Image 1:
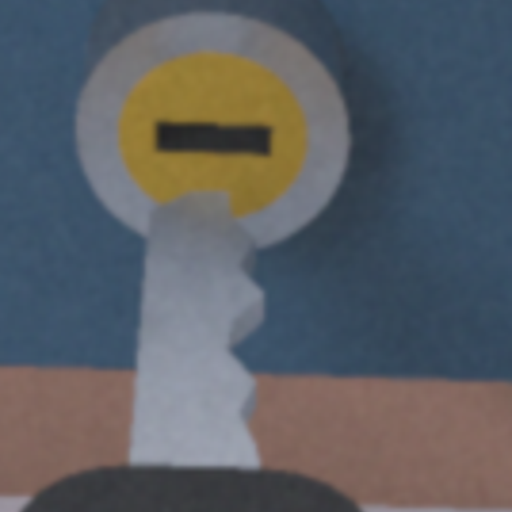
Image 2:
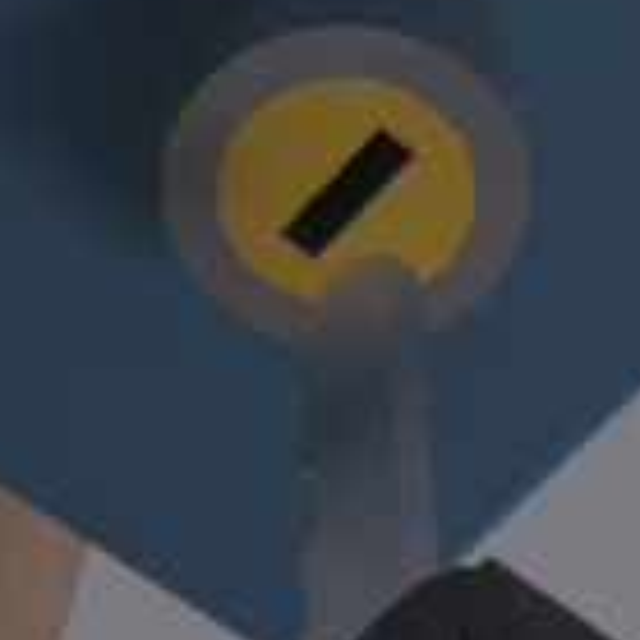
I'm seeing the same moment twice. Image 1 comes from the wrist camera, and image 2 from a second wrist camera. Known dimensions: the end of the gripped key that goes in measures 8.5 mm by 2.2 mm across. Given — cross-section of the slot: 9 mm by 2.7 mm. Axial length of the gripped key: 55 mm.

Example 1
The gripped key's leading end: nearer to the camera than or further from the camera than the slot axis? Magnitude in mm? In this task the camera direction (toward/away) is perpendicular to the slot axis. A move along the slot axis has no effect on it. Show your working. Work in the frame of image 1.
Image 1: leading end at (210, 204), slot at (213, 138)
Image 2: leading end at (350, 286), slot at (346, 193)
Let g be the gap along the axis, d the offset away from image 1's camera, and s the offset to the right in image 1
s ≈ 0.0 mm
In image 1 it looks 4.8 mm out along the axis: 0.5 g + 0.87 d = 4.8
In image 2 it looks 4.9 mm out along the axis: 0.51 g - 0.59 d + 0.63 s = 4.9
Solving: g = 9.6 mm, d = 0.0 mm
Answer: 0.0 mm
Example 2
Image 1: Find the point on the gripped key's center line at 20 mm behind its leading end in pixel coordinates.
(203, 362)
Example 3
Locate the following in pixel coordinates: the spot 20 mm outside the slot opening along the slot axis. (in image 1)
(206, 283)
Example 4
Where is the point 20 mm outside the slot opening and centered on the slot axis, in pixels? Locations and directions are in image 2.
(353, 393)
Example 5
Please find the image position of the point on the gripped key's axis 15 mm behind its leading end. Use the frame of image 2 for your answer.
(356, 446)
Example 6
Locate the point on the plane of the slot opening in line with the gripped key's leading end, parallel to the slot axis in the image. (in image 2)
(347, 194)
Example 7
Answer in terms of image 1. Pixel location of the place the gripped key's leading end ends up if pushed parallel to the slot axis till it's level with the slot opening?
(213, 137)
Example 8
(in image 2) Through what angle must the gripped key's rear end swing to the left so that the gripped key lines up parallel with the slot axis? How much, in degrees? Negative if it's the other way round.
0
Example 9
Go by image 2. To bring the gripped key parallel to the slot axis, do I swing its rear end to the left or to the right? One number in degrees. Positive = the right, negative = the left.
0
